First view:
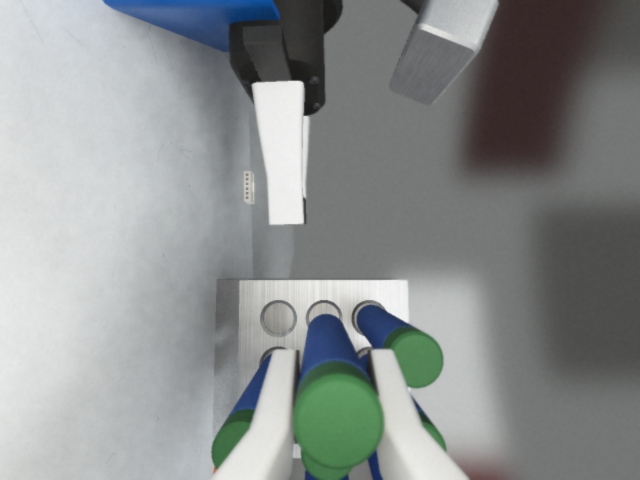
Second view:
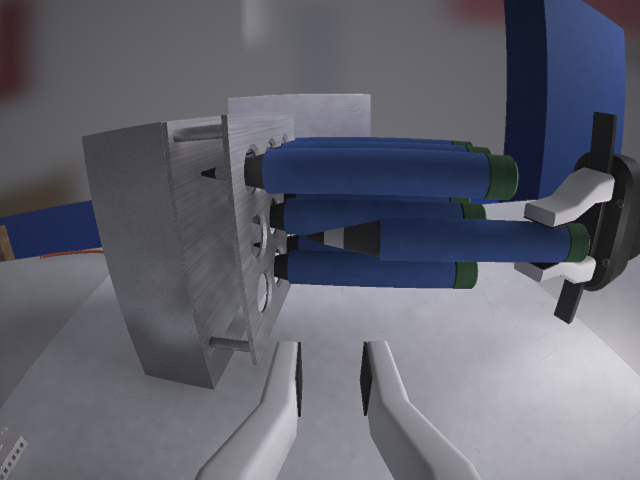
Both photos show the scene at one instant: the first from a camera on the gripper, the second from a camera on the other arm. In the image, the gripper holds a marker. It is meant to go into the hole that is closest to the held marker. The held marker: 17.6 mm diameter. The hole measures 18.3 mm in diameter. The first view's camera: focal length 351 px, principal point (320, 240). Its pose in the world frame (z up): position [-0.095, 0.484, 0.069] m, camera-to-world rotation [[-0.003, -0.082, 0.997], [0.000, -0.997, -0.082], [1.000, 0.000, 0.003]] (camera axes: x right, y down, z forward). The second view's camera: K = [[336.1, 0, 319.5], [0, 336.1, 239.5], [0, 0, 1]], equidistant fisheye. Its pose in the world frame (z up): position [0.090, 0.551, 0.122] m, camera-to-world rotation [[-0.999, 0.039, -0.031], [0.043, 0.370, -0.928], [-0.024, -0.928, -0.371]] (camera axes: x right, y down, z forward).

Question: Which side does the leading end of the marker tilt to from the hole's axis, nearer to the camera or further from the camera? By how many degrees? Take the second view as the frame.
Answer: 0°

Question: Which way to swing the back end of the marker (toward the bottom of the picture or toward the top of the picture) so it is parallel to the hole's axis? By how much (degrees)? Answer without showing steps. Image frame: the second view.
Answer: 0°

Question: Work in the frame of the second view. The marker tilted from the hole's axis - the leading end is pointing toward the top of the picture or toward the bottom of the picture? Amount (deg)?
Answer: 0°

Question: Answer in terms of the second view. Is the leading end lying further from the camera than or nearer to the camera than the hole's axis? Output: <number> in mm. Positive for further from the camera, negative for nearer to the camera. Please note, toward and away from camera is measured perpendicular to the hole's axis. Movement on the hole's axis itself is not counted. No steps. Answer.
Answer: 0.0
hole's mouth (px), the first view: (324, 318)
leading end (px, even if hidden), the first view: (324, 323)
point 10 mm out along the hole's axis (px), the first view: (324, 320)
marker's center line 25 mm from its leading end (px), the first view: (326, 331)
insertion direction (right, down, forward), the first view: [0.00, 0.09, 1.00]
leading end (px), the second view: (306, 237)
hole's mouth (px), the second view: (259, 236)
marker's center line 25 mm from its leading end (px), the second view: (368, 238)
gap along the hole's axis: 20.2 mm
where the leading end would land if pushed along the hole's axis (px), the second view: (259, 236)
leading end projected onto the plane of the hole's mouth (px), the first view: (324, 318)
